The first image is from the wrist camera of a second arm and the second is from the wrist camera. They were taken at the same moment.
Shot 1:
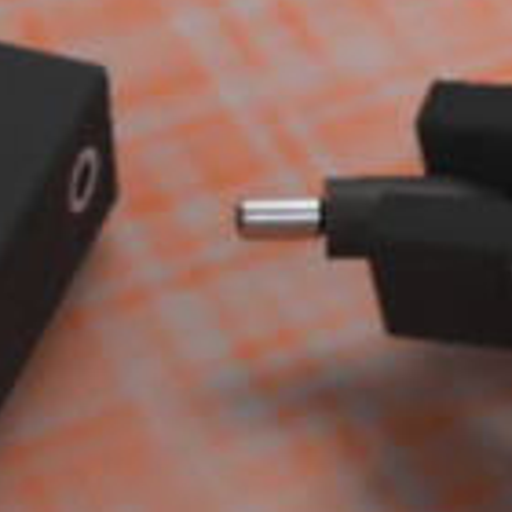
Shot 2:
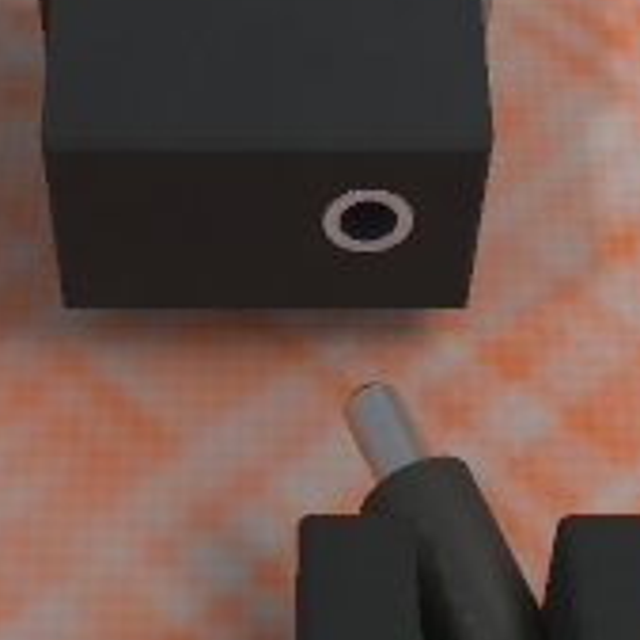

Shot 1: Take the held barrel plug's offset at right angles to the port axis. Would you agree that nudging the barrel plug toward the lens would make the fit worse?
Yes

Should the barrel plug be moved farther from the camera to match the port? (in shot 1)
Yes

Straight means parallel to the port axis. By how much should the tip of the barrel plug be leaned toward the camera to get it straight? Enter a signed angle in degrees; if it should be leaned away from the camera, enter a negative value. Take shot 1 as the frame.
-14°

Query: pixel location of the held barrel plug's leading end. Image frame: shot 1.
(236, 219)

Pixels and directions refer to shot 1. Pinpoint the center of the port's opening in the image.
(83, 180)

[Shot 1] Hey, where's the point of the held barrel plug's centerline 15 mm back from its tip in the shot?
(357, 217)

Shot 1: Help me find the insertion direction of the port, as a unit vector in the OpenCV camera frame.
[-0.94, -0.22, 0.27]

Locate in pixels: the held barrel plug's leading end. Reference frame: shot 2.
(367, 396)

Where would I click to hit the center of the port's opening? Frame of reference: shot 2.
(368, 221)

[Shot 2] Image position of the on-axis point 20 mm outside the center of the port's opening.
(375, 390)

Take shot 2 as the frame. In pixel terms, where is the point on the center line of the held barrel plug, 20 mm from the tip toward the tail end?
(456, 578)

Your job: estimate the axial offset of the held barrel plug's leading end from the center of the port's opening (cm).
2.11 cm

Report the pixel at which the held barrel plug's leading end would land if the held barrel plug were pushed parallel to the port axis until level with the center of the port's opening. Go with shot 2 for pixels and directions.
(360, 216)

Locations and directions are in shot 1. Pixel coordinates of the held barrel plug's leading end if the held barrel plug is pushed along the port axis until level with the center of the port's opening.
(80, 180)
